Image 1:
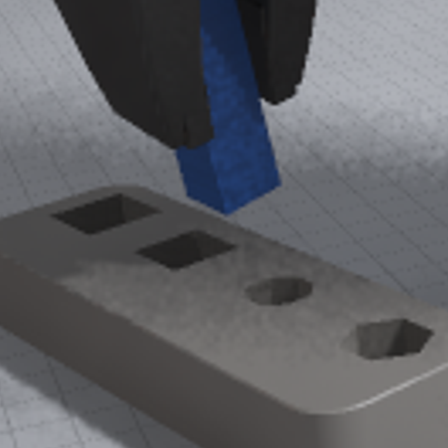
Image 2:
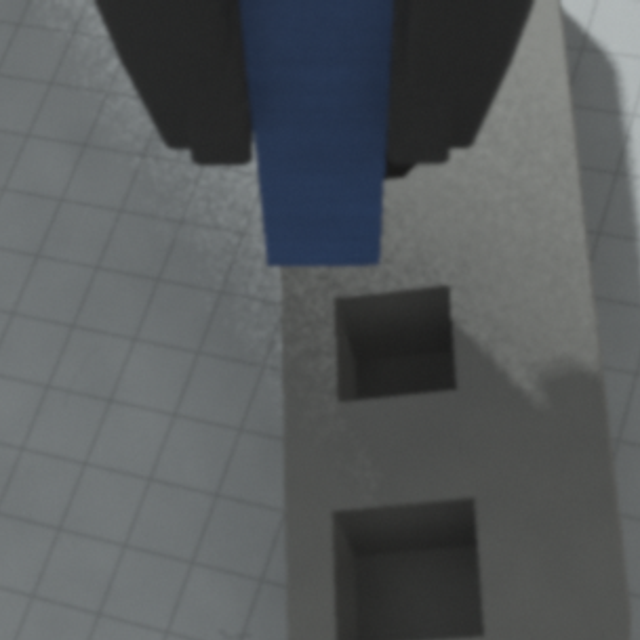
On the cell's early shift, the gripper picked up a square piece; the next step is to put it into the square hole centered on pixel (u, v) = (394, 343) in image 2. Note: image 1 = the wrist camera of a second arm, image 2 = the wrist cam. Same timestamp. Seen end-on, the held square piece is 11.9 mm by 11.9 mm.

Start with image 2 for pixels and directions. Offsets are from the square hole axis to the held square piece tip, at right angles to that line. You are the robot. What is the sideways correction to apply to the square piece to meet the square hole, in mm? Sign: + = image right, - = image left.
+4 mm

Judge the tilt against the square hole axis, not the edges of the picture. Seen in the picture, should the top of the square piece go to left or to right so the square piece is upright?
left

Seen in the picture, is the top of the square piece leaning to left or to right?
right

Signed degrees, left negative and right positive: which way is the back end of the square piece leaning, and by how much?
+10.8°

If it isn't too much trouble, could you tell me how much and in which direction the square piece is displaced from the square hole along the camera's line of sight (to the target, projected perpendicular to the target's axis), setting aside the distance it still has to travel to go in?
10 mm away from the camera

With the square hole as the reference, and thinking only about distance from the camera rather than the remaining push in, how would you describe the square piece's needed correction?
Closer to the camera
